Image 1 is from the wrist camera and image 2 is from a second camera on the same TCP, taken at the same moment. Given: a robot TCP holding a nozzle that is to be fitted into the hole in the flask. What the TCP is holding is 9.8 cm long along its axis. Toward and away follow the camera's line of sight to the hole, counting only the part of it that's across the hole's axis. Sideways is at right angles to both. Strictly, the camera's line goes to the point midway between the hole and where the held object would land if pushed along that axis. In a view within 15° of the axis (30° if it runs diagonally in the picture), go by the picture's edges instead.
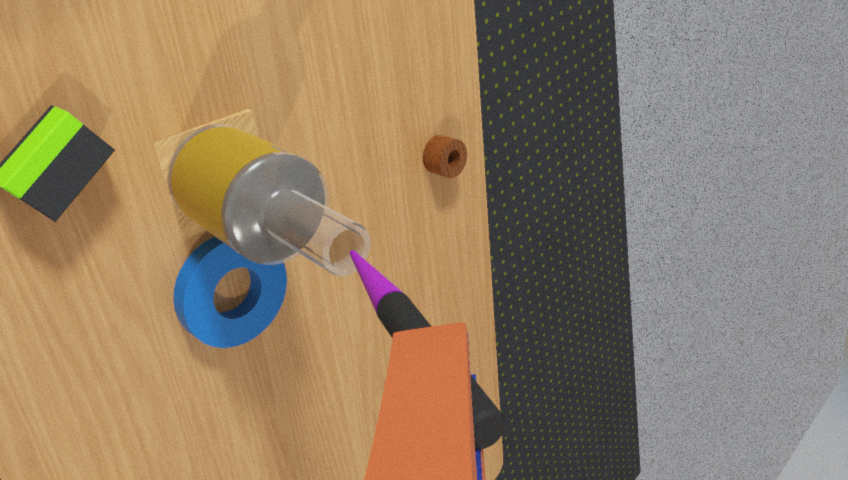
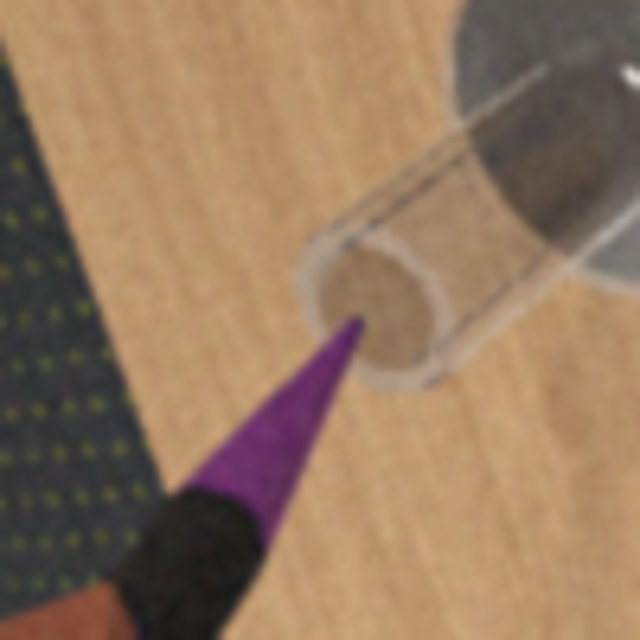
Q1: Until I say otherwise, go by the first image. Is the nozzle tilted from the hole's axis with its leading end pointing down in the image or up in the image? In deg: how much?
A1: 11 degrees up

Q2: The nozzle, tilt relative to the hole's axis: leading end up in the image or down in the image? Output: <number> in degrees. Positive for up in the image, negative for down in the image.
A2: 11

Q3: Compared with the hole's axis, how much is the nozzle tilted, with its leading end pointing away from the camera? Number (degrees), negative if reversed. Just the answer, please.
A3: 13

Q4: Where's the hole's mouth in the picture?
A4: (347, 249)

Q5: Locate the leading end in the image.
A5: (352, 252)

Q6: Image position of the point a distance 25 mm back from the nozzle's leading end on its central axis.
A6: (377, 286)

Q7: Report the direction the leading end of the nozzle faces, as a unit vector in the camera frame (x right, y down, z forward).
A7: [-0.39, -0.38, 0.84]

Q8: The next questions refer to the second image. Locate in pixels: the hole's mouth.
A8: (374, 309)

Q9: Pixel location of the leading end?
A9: (355, 324)

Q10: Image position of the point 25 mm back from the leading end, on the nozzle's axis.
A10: (268, 454)

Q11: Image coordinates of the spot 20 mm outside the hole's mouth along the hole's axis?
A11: (252, 406)

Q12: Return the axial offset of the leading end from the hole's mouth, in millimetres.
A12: 3

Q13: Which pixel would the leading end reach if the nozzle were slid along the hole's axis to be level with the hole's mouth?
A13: (375, 309)

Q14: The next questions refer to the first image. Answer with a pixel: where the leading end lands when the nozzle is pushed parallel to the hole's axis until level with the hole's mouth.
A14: (346, 249)

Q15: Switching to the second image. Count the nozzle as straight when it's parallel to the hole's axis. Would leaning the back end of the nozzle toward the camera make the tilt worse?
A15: Yes
